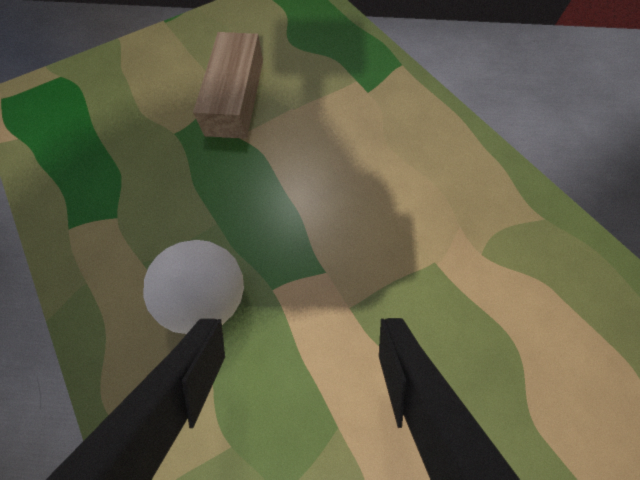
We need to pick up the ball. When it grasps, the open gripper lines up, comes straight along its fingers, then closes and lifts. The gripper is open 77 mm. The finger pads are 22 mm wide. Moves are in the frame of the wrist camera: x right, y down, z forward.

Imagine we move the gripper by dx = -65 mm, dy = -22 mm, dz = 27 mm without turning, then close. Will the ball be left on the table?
No
